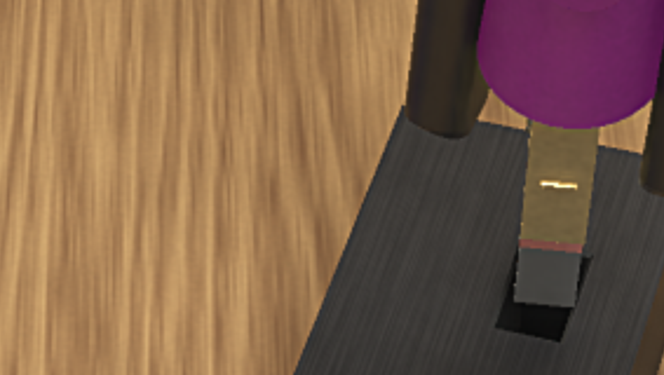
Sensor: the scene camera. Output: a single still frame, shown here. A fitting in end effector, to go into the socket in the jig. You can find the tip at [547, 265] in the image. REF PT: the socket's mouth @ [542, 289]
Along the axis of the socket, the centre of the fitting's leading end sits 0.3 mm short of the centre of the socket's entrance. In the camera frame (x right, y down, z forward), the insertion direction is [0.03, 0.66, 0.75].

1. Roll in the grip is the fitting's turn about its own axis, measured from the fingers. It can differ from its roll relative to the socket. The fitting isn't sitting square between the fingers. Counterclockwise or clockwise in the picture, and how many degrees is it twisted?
Counterclockwise, 13°
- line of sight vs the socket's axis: 41 deg
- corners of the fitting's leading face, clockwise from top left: [522, 224], [579, 230], [572, 307], [515, 301]
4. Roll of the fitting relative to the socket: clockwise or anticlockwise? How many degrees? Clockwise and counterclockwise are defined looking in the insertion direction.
anticlockwise, 11 deg
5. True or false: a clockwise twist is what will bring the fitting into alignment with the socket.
True
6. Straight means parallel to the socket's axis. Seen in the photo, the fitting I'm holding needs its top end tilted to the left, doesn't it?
Yes
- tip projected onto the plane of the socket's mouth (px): [547, 267]
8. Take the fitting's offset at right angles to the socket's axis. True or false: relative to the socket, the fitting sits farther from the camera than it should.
True
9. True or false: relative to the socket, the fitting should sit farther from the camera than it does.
False
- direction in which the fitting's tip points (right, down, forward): [-0.01, 0.65, 0.76]
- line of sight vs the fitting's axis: 41 deg
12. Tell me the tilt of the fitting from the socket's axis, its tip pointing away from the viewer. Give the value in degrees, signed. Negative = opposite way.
1
